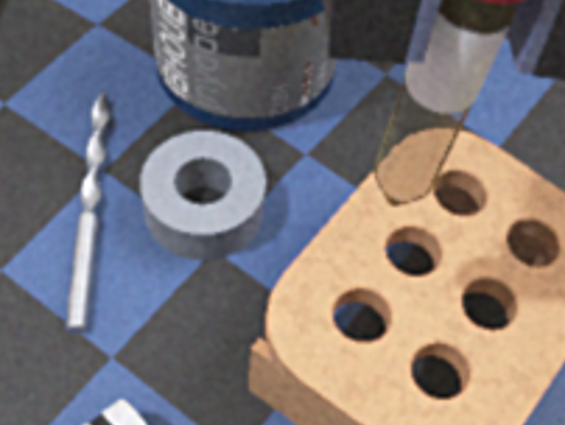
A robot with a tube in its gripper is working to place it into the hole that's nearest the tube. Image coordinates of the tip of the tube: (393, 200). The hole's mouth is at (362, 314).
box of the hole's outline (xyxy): [332, 287, 392, 342]
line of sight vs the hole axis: 26.8°
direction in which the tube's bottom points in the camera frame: [-0.02, 0.23, 0.97]
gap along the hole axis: 40 mm
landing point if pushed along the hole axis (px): (362, 297)
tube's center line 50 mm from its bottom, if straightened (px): (452, 8)

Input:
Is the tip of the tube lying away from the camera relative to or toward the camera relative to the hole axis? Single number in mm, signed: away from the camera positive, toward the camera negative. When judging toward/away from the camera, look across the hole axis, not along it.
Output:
4

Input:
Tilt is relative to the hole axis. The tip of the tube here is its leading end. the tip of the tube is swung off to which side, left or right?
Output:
left

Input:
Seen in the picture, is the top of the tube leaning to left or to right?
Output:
right

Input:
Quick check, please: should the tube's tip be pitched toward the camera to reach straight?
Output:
Yes

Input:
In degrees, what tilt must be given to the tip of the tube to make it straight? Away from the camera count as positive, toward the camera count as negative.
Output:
-3.5°
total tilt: 4.3°
